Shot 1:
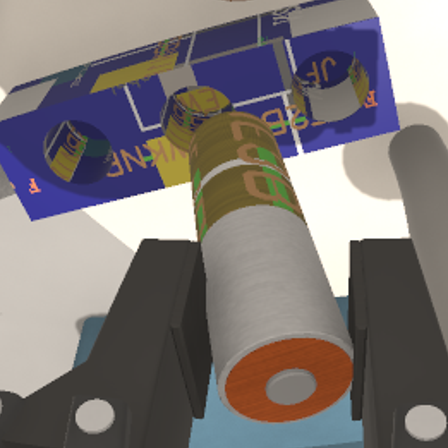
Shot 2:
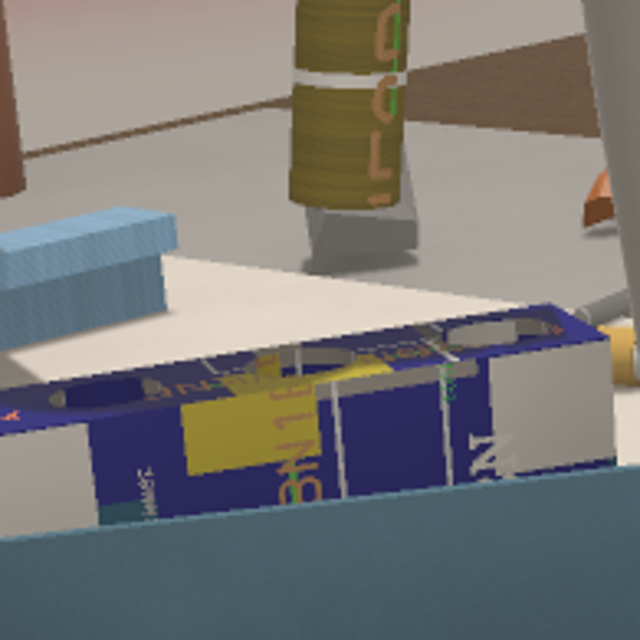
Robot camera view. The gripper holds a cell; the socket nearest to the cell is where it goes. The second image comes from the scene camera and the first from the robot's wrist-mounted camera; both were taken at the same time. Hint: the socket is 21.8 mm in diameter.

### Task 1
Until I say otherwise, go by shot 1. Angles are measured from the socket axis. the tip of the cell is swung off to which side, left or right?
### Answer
left

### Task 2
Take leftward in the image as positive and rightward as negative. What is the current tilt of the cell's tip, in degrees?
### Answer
7°

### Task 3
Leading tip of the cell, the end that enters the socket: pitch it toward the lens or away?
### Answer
Toward the lens

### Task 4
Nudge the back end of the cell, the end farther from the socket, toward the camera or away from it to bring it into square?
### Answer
Away from it

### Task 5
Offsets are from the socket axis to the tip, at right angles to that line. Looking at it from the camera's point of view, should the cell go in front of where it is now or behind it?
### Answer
behind

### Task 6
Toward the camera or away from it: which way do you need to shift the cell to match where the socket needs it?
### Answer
Away

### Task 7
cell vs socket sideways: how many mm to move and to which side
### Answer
9.6 mm, left

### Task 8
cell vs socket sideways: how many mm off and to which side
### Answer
9.6 mm, right

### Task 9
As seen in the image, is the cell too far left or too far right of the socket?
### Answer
Too far right
